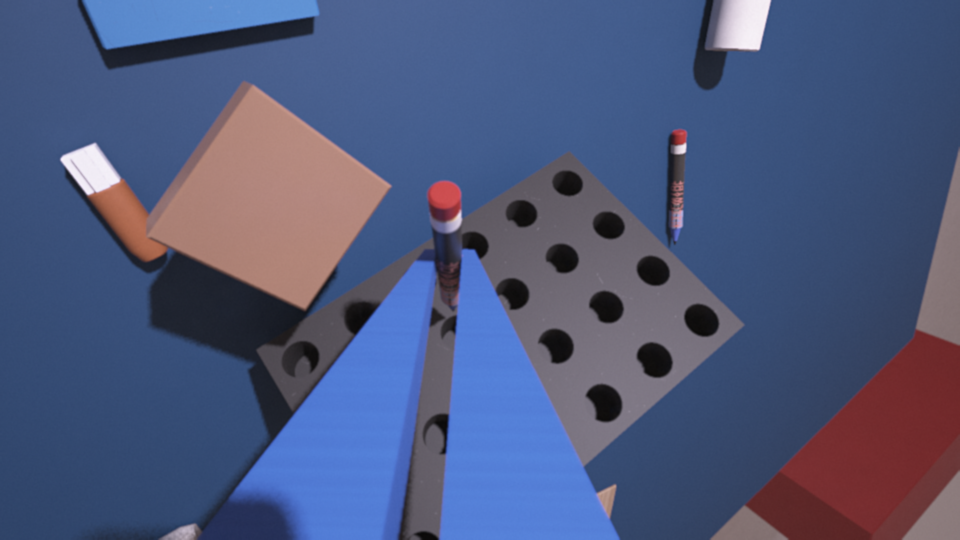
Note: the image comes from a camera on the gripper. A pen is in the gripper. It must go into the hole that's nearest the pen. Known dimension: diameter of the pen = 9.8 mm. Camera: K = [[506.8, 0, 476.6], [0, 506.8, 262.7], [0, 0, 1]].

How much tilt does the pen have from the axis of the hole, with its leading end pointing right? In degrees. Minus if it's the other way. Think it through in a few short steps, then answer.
Leading end at (453, 310)
50 mm back along its center line: (449, 257)
If it were straight, that would be at (451, 263)
The difference has a component of 2.5 px left
At about 2.75 px/mm, that's 2.5 / 2.75 = 0.9 mm
Its rear end leans asin(0.9 / 50) = 1° that way, so its leading end points right
Answer: 1

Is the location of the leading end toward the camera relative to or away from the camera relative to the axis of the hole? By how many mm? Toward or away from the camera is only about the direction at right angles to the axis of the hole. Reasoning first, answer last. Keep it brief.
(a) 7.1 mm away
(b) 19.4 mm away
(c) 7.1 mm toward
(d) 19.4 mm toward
Leading end at (453, 310), hole at (458, 332)
Gap along the axis ≈ 9.7 mm
Pushed straight in, it lands at (453, 317)
Its miss has a component of 14.5 px away from the camera
Scale that way ≈ 2.05 px/mm
Offset = 14.5 / 2.05 = 7.1 mm
Answer: a

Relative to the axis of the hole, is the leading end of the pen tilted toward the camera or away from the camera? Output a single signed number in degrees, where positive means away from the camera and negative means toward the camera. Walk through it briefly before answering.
Leading end at (453, 310)
50 mm back along its center line: (449, 257)
If it were straight, that would be at (451, 263)
The difference has a component of 5.5 px away from the camera
At about 2.48 px/mm, that's 5.5 / 2.48 = 2.2 mm
Its rear end leans asin(2.2 / 50) = 3° that way, so its leading end points toward the camera
Answer: -3
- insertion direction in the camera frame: [-0.03, 0.43, 0.90]
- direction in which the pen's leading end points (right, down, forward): [-0.01, 0.47, 0.88]
